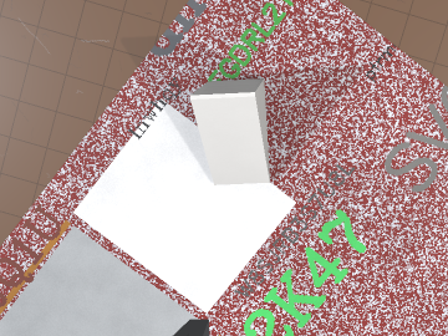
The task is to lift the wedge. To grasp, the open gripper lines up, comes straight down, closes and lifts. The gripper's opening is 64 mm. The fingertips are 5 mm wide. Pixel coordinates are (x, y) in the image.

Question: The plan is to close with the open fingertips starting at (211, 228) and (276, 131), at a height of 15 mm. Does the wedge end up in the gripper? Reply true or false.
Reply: false
